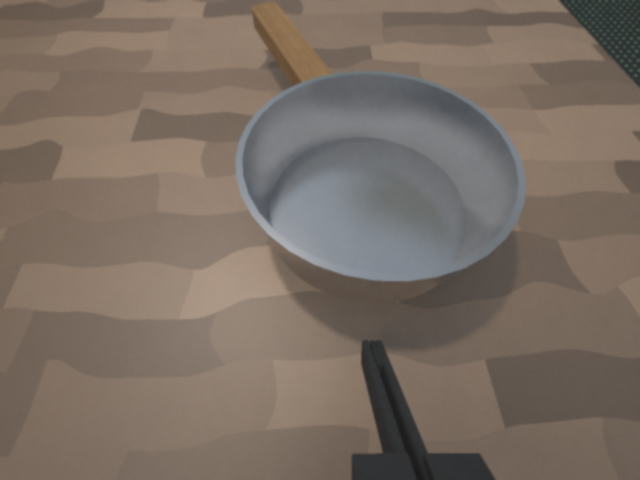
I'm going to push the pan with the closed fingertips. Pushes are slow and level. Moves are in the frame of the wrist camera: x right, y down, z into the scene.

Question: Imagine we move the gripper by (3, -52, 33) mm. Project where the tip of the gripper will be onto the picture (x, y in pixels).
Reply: (367, 236)

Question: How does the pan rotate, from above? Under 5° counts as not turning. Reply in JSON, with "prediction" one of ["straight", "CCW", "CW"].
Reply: {"prediction": "straight"}

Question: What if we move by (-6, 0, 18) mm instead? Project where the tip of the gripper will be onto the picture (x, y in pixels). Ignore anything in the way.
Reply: (353, 342)

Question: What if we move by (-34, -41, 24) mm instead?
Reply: (298, 258)

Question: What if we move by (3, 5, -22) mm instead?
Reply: (389, 385)

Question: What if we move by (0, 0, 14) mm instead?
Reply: (367, 343)

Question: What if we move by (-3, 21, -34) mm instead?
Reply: (377, 448)
